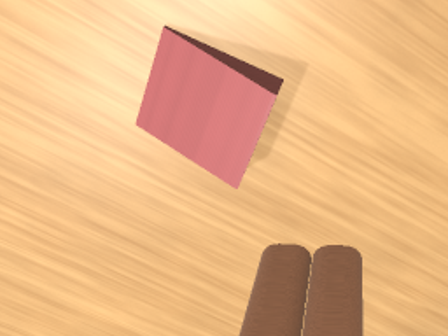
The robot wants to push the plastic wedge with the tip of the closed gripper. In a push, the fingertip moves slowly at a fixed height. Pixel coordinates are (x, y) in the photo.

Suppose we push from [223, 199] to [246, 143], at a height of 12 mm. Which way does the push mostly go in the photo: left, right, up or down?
up

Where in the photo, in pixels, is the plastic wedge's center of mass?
[220, 113]

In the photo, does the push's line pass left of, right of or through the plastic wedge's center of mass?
Right of it

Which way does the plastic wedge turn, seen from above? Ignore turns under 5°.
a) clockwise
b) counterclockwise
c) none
b
